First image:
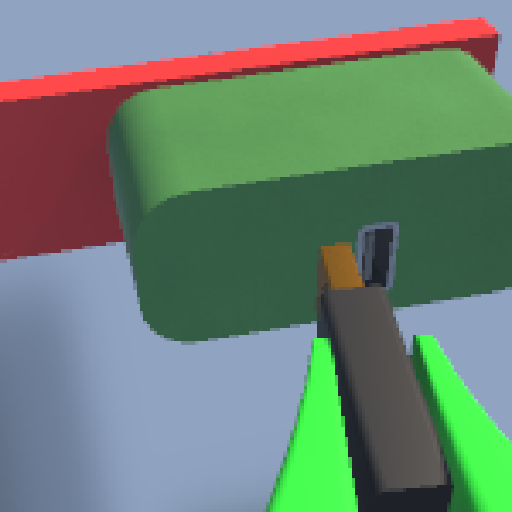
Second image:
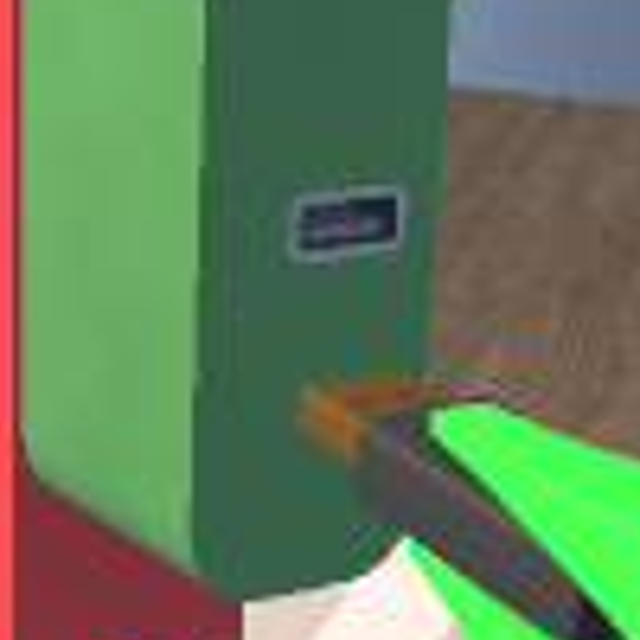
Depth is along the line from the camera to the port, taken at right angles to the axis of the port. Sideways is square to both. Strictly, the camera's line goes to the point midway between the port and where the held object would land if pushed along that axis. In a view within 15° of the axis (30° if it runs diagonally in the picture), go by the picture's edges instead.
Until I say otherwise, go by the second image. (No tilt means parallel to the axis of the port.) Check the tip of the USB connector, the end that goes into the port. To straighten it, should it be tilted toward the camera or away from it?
Away from it
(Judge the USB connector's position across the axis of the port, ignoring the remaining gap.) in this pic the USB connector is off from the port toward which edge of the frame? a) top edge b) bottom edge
b
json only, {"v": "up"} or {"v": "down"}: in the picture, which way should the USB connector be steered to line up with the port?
{"v": "up"}
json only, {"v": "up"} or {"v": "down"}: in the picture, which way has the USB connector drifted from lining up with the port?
{"v": "down"}
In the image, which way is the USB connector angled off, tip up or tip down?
Tip up
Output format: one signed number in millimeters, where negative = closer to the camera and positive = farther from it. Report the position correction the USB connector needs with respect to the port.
3.1
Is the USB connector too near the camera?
Yes
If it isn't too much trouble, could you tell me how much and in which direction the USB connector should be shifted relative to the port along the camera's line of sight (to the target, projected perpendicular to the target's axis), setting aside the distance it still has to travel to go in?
3.1 mm away from the camera
